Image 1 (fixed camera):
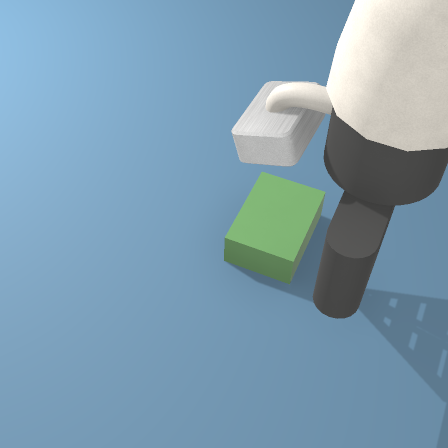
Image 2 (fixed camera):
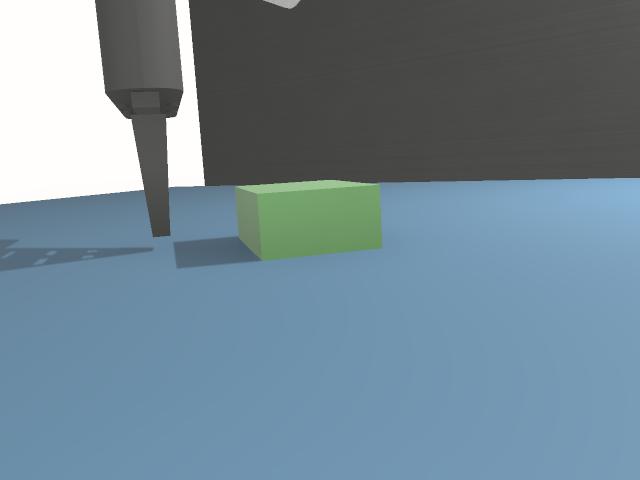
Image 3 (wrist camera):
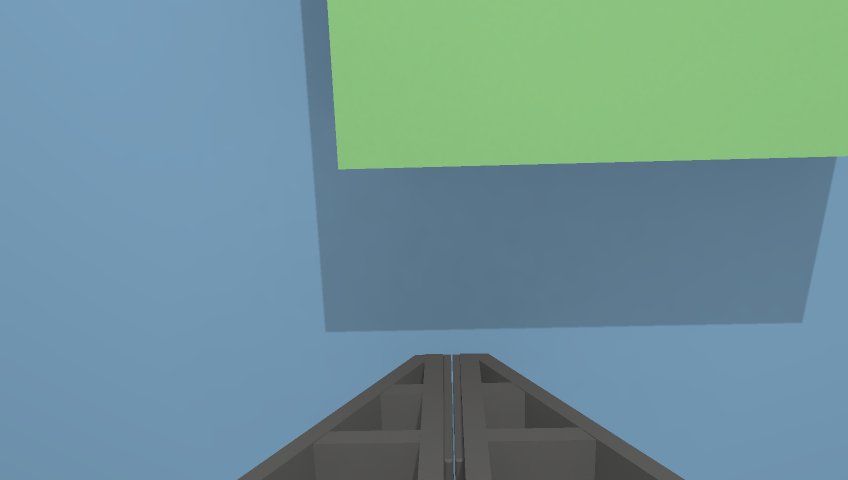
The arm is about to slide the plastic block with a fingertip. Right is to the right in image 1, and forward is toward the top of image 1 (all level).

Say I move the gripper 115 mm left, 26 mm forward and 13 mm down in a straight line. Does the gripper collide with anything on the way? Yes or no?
Yes
